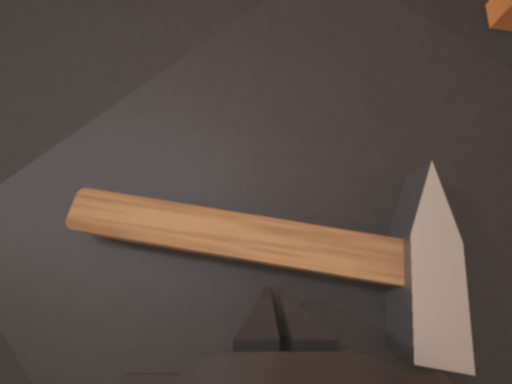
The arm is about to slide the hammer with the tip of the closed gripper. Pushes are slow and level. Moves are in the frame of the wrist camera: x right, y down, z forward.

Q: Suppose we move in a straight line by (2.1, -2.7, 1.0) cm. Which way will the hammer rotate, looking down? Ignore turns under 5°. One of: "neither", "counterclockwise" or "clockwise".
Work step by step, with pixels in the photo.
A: The push goes from (273, 298) to (312, 238).
In the photo, it goes mostly up.
The center of mass is at (401, 269).
The push's line passes left of the center of mass.
Pushing up, left of the center of mass, turns it clockwise.
Answer: clockwise
